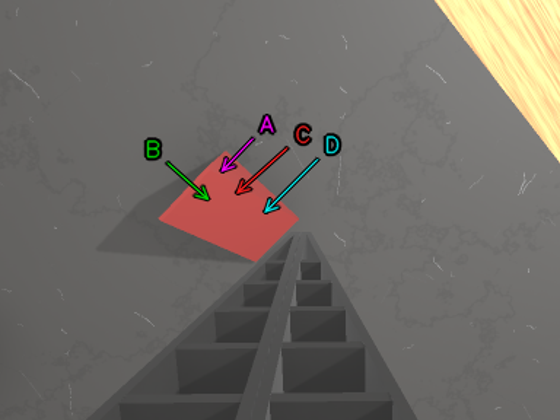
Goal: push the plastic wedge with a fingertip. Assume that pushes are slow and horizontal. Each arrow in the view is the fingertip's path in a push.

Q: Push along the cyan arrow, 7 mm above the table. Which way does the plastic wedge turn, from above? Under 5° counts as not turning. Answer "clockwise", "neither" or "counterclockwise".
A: clockwise
